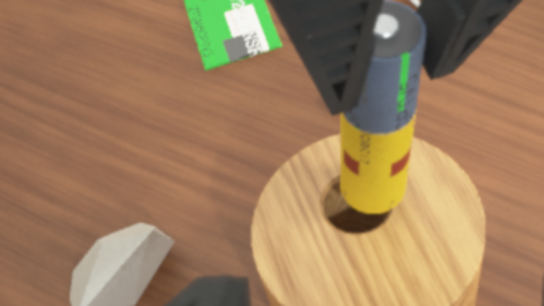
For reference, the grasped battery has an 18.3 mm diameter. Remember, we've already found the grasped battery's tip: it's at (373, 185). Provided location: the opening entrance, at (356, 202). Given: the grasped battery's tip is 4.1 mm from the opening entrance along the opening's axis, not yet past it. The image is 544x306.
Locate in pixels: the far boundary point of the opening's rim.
(354, 174)

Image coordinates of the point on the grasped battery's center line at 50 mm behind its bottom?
(380, 71)

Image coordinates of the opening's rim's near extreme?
(359, 231)

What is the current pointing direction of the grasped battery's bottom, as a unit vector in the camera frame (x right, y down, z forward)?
[-0.05, 0.43, 0.90]

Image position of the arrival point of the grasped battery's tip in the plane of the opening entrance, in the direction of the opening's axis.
(373, 193)

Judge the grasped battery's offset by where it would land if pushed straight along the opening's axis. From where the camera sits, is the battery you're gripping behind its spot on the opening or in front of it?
Behind
